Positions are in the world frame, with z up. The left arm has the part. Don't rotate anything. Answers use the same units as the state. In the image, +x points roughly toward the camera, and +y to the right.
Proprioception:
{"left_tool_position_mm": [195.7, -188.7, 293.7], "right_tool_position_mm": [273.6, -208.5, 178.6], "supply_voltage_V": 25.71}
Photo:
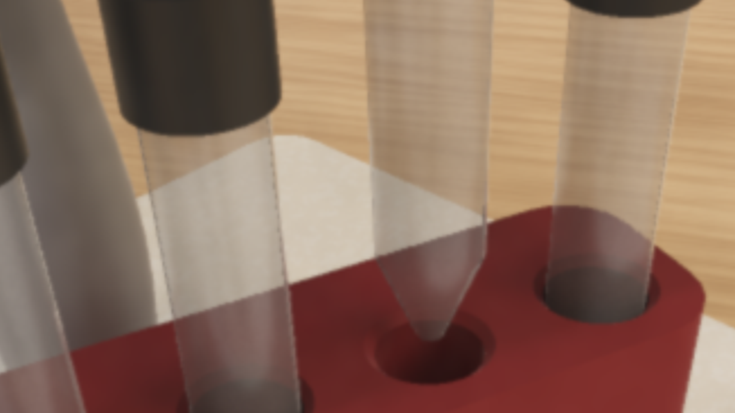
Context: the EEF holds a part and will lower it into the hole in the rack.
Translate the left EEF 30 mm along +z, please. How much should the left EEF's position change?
[0.0, 0.0, 30.0]
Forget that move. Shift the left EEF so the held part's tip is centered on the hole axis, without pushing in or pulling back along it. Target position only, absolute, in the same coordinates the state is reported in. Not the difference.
[195.7, -188.8, 293.7]
